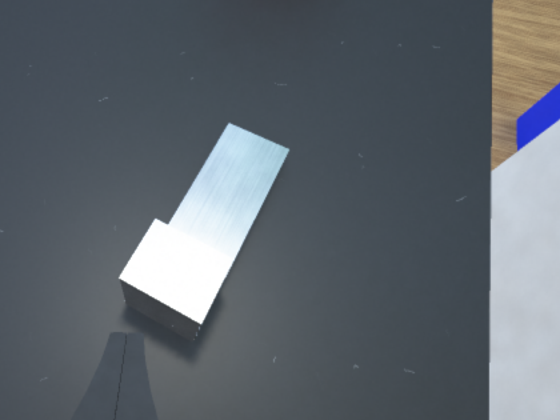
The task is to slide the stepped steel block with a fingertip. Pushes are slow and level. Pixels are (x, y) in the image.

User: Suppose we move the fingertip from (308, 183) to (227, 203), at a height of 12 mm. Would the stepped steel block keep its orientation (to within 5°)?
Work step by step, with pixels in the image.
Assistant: In the image, it goes mostly left.
The center of mass is at (197, 246). Projected to the push's height, it's at (196, 250).
The push's line passes above the center of mass.
Pushing left, above the center of mass, turns it counterclockwise.
Answer: No
